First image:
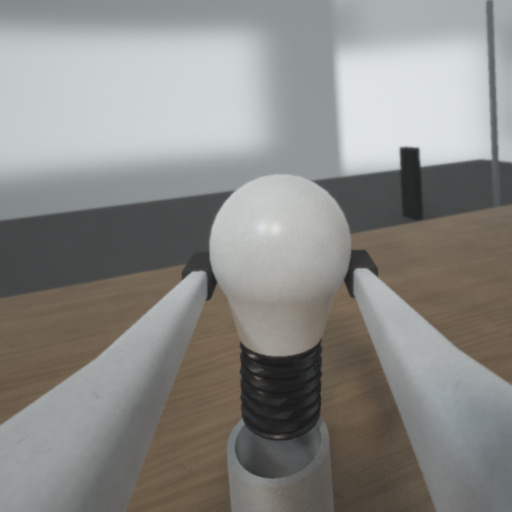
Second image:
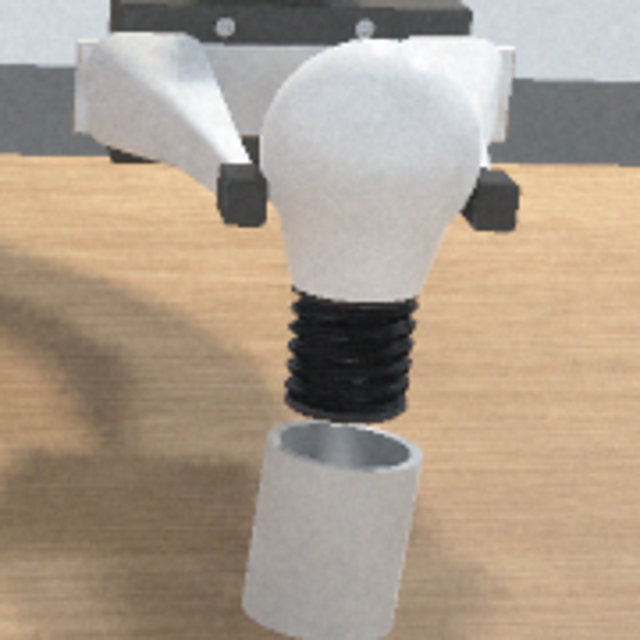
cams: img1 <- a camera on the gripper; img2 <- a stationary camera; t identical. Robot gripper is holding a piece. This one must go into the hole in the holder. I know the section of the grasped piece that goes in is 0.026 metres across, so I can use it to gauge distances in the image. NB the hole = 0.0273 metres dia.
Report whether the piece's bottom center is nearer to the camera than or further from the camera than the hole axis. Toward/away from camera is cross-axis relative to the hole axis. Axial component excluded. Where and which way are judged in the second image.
nearer

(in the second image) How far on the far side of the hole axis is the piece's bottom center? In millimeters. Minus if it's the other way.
-1

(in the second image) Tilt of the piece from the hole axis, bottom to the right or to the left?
right

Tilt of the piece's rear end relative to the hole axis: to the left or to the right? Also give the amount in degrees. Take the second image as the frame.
left, 4 deg
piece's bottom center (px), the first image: [281, 410]
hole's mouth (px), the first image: [278, 439]
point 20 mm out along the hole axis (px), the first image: [273, 378]
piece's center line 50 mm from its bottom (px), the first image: [280, 256]
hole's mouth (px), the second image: [344, 445]
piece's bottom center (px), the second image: [344, 406]
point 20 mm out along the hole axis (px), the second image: [360, 354]
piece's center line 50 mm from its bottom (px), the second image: [367, 168]
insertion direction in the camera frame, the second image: [-0.07, 0.93, 0.37]
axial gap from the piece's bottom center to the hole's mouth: 9 mm
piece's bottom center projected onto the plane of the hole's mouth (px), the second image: [337, 445]
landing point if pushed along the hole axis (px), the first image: [283, 437]
